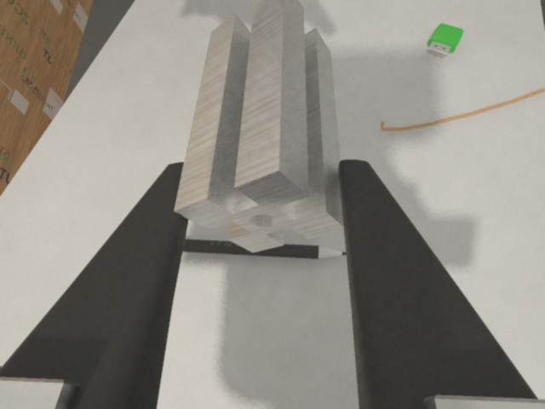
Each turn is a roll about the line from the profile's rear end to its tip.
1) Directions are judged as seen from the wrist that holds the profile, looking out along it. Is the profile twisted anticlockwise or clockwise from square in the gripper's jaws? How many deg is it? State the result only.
Anticlockwise, 32°
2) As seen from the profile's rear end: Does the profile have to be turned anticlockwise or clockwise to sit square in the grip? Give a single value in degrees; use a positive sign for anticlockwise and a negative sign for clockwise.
-32
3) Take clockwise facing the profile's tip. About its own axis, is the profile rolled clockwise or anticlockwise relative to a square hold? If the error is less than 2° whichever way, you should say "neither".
Clockwise
